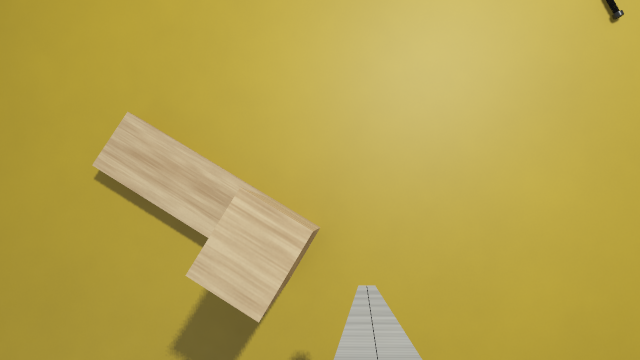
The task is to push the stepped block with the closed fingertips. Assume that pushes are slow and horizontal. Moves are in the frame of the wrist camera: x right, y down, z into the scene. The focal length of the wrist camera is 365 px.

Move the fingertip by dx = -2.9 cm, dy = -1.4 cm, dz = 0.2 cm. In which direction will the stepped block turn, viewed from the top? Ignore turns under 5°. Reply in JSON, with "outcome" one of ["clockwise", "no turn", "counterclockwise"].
{"outcome": "no turn"}

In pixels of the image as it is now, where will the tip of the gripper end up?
(275, 256)

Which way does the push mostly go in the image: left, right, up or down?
left

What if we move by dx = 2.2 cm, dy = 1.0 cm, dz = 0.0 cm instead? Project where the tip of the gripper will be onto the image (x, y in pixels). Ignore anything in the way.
(434, 333)

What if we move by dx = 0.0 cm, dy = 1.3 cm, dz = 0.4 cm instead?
(364, 336)
